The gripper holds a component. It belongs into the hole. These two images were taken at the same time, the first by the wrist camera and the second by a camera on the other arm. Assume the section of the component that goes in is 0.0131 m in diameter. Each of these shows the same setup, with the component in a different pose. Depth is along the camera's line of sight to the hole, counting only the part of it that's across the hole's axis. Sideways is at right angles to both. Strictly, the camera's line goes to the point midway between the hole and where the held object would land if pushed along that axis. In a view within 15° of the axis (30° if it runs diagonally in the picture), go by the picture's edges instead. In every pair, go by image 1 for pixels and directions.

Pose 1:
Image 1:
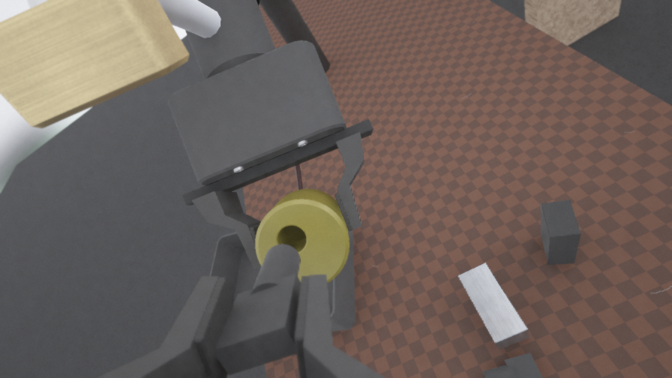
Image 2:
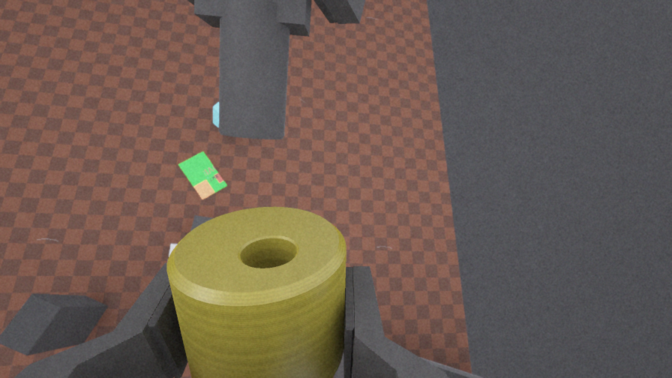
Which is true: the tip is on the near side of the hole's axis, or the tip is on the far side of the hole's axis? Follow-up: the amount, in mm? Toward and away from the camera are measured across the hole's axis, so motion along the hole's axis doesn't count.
Near side, 1.6 mm

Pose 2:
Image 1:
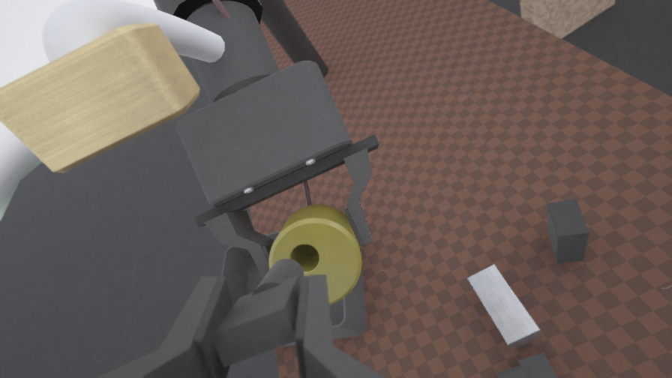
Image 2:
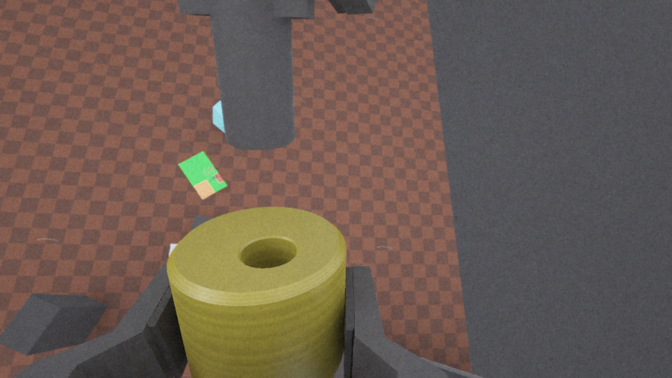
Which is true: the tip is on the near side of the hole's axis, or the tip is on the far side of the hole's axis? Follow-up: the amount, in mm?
Near side, 2.8 mm

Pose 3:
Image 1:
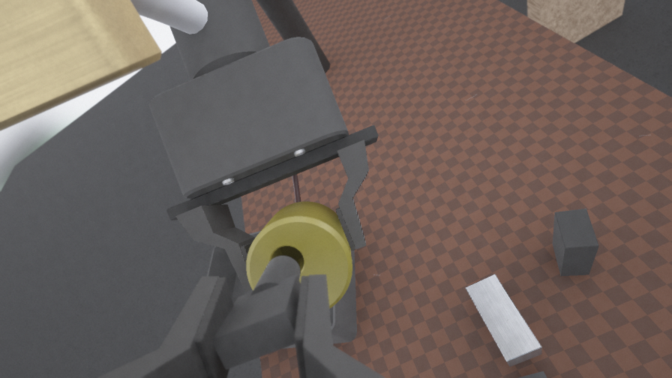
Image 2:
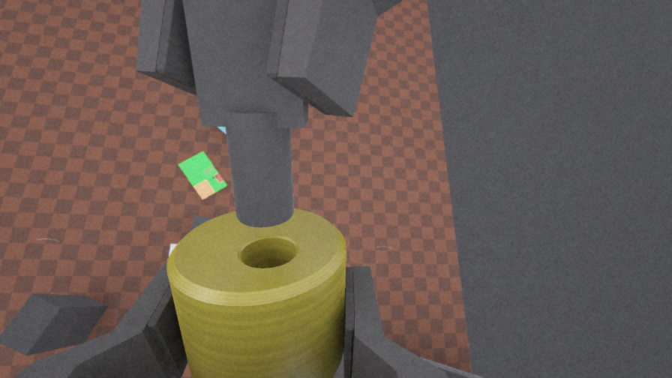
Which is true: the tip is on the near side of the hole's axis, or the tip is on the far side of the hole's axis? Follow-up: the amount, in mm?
0.0 mm
